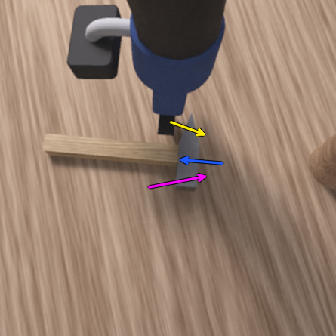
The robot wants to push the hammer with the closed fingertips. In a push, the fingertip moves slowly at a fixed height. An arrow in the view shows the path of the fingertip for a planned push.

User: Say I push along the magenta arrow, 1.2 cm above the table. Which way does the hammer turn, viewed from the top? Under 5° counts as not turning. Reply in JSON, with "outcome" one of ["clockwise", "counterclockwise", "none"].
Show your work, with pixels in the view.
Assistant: The push goes from [149, 187] to [204, 176].
In the view, it goes mostly right.
The center of mass is at [179, 157].
The push's line passes below the center of mass.
Pushing right, below the center of mass, turns it counterclockwise.
Answer: {"outcome": "counterclockwise"}
